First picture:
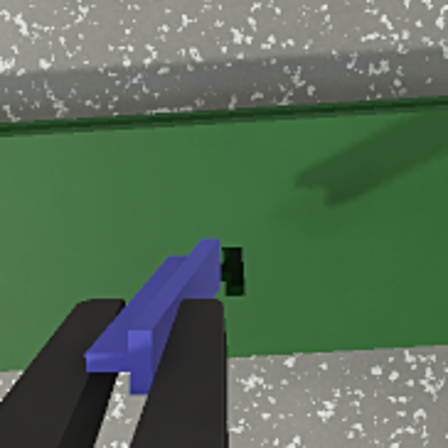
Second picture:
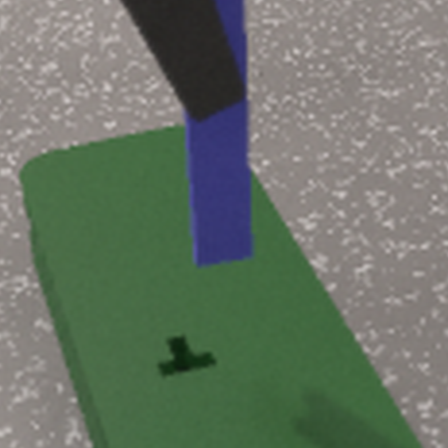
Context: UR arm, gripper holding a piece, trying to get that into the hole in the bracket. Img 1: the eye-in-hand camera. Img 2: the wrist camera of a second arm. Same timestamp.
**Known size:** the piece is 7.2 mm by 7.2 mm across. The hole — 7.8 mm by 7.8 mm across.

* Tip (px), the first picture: (194, 263)
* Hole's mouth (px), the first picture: (218, 272)
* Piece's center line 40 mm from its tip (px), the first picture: (122, 358)
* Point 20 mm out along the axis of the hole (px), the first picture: (193, 310)
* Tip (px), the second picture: (218, 247)
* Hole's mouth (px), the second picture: (182, 353)
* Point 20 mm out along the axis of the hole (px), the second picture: (173, 234)
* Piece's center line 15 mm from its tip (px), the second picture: (213, 146)
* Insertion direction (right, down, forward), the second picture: [0.11, 0.74, 0.67]
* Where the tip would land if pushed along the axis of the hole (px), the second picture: (223, 344)
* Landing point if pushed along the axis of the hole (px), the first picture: (215, 235)

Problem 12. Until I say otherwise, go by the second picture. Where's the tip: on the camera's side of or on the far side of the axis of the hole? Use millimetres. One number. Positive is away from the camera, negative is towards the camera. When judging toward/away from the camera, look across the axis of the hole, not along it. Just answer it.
1

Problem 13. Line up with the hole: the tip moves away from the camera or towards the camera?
Towards

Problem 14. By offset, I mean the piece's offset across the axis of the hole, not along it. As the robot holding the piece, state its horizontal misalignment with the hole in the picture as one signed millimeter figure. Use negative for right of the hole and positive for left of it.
-6 mm

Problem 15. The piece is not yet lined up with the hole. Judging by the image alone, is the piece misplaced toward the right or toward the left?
Toward the right

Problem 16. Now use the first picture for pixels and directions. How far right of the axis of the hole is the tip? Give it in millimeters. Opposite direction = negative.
0

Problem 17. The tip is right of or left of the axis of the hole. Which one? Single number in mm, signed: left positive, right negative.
0
